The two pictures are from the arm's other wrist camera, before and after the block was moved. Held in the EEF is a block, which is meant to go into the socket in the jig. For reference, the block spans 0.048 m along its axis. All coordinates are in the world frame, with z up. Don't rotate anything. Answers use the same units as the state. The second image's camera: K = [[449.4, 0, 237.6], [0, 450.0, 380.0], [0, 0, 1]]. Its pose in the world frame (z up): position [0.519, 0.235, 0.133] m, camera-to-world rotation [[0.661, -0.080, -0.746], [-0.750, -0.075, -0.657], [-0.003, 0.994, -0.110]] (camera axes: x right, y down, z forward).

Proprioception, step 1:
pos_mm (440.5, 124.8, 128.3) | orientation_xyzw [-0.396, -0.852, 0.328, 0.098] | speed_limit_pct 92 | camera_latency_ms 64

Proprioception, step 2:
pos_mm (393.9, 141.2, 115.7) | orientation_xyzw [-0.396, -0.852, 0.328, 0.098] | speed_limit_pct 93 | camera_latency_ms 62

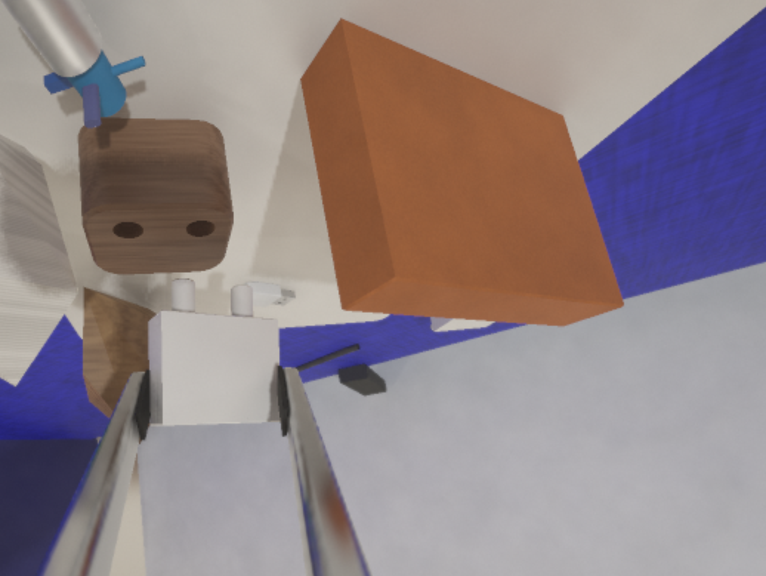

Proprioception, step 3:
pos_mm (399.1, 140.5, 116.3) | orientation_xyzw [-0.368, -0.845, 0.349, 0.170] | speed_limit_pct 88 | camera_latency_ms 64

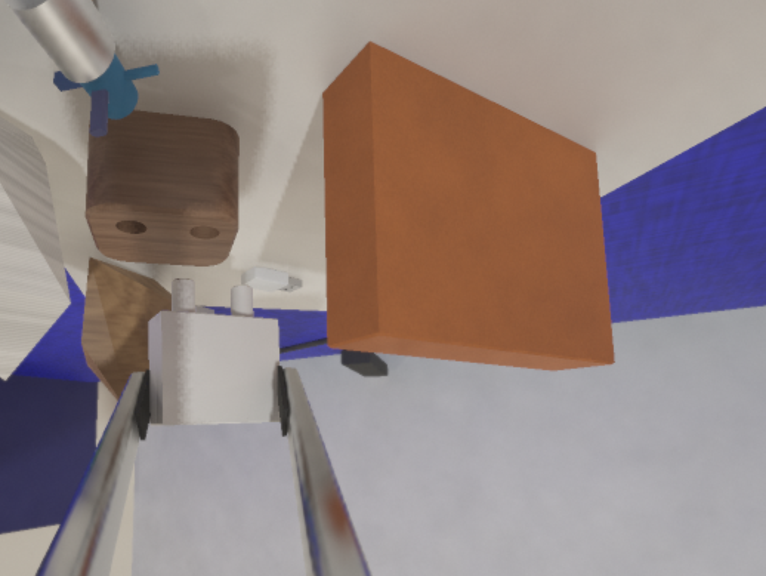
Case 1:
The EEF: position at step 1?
(440.5, 124.8, 128.3)

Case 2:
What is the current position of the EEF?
(399.1, 140.5, 116.3)
